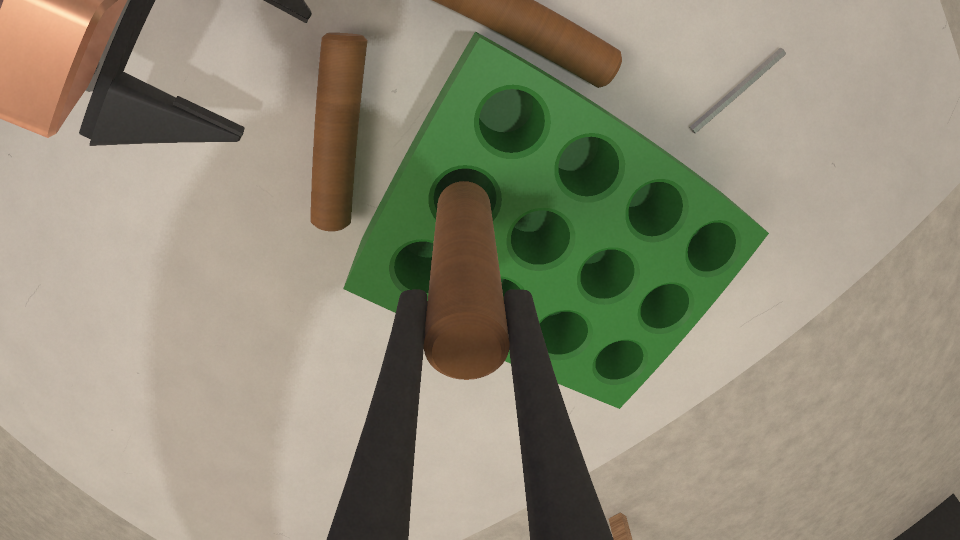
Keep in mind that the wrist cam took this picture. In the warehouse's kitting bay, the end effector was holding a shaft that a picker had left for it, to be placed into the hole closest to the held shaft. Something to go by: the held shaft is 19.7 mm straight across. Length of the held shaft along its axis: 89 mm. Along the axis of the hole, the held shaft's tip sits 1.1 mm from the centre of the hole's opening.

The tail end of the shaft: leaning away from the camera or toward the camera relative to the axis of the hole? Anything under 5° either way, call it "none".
none
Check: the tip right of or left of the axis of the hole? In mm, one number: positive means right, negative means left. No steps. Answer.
-0.5
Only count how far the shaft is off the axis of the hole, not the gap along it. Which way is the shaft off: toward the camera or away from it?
Away from the camera, 1.1 mm.
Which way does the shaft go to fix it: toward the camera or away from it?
Toward the camera, 1.1 mm.
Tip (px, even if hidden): [463, 204]
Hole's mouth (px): [465, 200]
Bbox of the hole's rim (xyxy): [433, 170, 496, 228]
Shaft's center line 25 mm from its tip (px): [464, 232]
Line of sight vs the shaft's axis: 22°
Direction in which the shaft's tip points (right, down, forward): [-0.02, -0.49, 0.87]
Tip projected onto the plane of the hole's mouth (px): [463, 203]
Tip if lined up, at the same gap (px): [465, 201]
